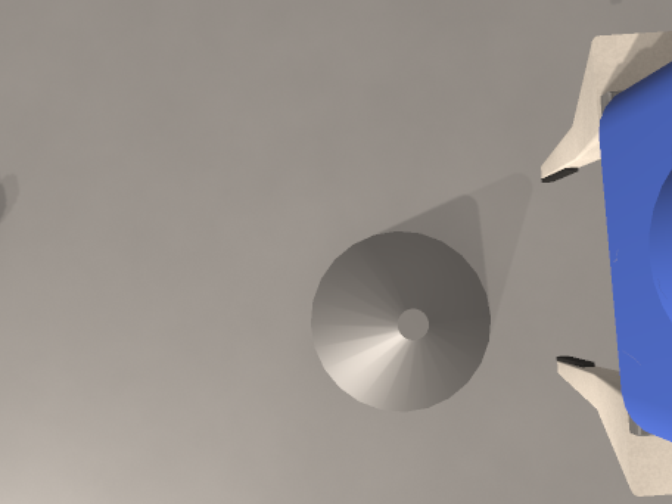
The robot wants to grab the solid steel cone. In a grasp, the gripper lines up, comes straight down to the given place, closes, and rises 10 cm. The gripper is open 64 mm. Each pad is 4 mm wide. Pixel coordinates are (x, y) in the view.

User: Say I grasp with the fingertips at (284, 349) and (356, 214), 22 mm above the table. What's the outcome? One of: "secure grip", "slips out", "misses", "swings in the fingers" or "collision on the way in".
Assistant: misses
